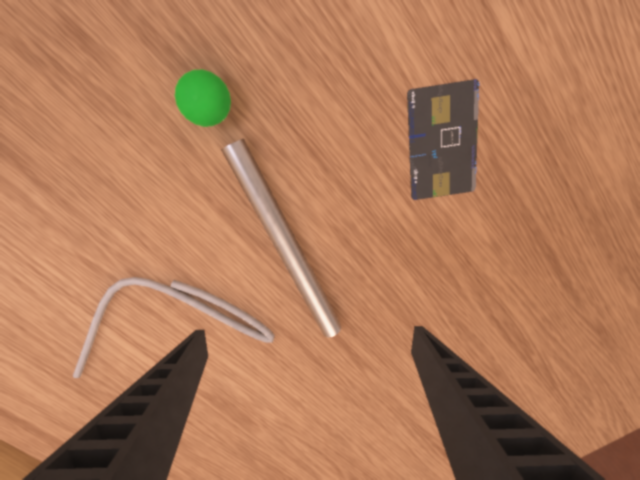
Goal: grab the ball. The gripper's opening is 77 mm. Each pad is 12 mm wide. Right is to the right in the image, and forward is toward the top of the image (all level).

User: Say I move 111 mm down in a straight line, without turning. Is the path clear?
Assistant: Yes
